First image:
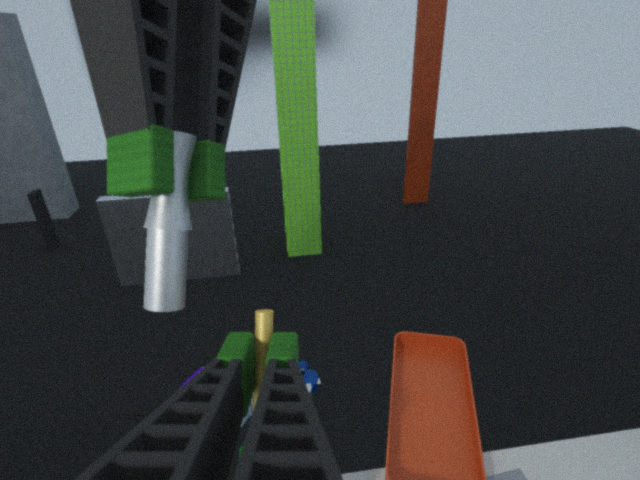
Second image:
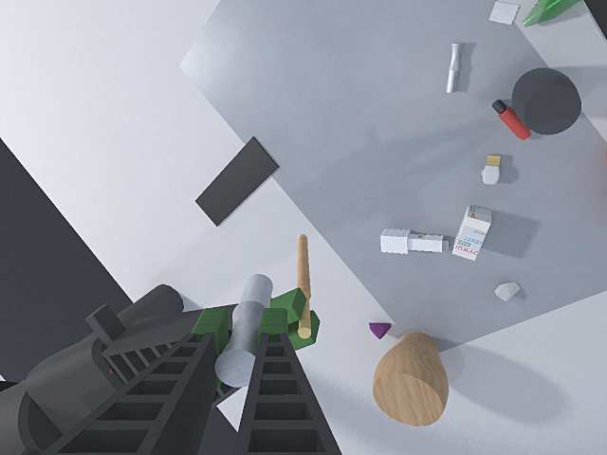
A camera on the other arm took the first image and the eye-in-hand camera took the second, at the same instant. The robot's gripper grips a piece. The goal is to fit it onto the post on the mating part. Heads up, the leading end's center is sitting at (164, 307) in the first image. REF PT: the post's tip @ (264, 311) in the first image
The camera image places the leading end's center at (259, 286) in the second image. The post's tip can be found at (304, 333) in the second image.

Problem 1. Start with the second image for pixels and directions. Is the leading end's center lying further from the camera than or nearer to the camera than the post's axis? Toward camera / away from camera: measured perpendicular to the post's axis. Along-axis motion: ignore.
nearer

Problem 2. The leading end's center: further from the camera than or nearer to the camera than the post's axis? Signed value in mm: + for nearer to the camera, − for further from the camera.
20.2

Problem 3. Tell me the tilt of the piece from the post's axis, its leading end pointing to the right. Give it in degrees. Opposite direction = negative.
1

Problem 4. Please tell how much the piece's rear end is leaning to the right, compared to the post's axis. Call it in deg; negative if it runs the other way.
-1

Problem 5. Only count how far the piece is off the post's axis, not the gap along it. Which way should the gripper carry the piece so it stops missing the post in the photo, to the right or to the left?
It should carry it to the right.

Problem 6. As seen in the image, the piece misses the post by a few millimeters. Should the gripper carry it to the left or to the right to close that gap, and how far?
To the right, 20.4 mm

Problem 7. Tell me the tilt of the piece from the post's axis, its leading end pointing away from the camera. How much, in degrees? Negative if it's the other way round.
-4
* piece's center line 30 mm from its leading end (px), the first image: (169, 203)
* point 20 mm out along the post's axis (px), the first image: (266, 245)
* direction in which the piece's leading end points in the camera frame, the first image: [-0.07, 1.00, 0.07]
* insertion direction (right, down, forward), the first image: [-0.03, 1.00, 0.02]
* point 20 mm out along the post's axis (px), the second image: (305, 361)
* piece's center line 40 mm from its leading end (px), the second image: (243, 347)
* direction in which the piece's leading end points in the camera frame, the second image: [0.01, -0.33, 0.95]
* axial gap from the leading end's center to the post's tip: 1.3 mm
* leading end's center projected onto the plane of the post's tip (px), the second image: (259, 284)
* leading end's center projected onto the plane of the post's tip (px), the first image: (164, 312)

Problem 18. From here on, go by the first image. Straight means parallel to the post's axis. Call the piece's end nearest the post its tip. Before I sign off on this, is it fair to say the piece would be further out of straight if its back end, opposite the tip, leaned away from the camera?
No
